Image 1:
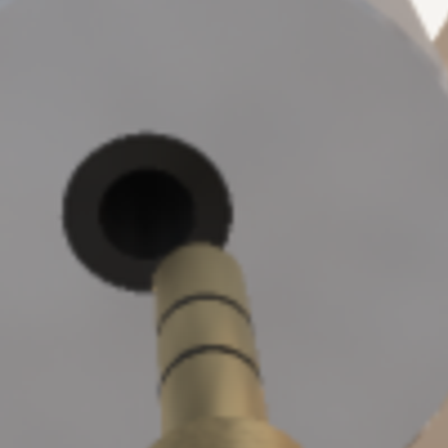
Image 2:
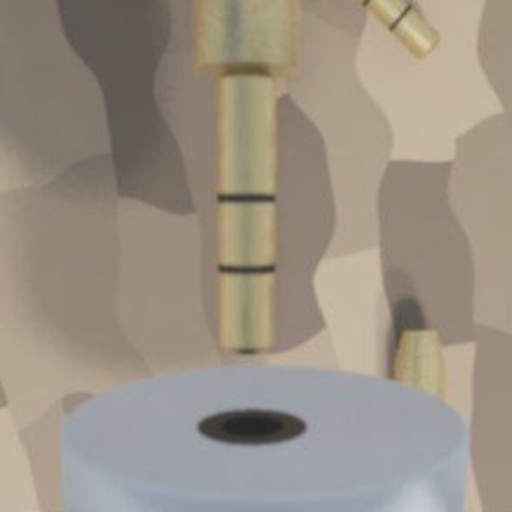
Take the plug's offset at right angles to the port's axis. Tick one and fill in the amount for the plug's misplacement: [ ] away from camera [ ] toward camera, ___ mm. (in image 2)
Away from camera, 4.1 mm
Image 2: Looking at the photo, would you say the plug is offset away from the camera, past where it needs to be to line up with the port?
Yes
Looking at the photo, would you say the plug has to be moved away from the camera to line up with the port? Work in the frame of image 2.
No
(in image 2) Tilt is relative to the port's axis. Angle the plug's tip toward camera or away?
away
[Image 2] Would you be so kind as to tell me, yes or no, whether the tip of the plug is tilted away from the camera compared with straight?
No
